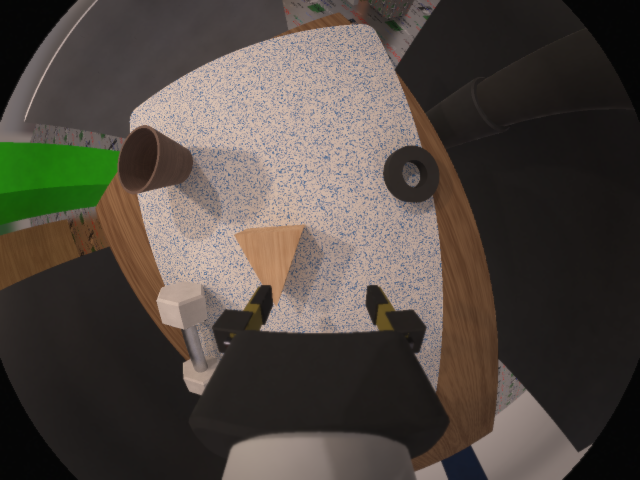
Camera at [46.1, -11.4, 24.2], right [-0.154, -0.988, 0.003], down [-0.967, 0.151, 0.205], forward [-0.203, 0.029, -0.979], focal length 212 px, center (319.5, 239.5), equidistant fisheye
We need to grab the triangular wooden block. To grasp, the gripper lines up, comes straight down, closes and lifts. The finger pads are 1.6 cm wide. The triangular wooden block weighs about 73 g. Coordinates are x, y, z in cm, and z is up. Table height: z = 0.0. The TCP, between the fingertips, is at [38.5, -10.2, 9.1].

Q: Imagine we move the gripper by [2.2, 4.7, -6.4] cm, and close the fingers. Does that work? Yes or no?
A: Yes
